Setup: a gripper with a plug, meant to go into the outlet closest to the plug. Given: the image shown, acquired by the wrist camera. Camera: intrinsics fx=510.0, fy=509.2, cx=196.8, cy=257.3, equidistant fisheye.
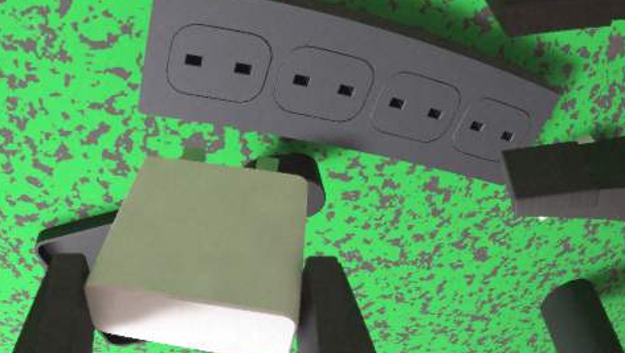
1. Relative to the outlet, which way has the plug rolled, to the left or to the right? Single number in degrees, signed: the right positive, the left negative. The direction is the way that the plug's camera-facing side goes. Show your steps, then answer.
Across its leading end, its midline runs from (185, 151) to (278, 163)
Matched to the outlet, that would run from (186, 144) to (276, 169)
So it's rolled about 10° to the left
So: -10
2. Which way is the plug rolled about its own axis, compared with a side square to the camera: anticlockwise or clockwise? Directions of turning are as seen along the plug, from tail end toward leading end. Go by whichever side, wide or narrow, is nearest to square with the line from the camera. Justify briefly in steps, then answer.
Across its leading end, its midline runs from (185, 151) to (278, 163)
Square to the camera, that would run from (186, 145) to (277, 169)
So it's rolled about 9° anticlockwise
So: anticlockwise
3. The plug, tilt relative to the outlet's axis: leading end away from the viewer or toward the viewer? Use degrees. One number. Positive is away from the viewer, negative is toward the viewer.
3
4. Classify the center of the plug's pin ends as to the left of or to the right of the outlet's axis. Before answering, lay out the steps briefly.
Leading end at (231, 156), outlet at (218, 64)
Gap along the axis ≈ 80.3 mm
Pushed straight in, it lands at (222, 47)
Its miss has a component of 5.2 px to the right
Scale that way ≈ 2.32 px/mm
Offset = 5.2 / 2.32 = 2.2 mm
So: right
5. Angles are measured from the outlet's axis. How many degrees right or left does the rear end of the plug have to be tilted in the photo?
11° right.
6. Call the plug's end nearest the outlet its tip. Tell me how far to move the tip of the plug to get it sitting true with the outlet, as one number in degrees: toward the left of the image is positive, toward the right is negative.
11°
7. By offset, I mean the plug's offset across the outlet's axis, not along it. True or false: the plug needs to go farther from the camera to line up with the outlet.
True
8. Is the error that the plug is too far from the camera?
No
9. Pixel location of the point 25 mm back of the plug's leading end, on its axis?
(217, 209)
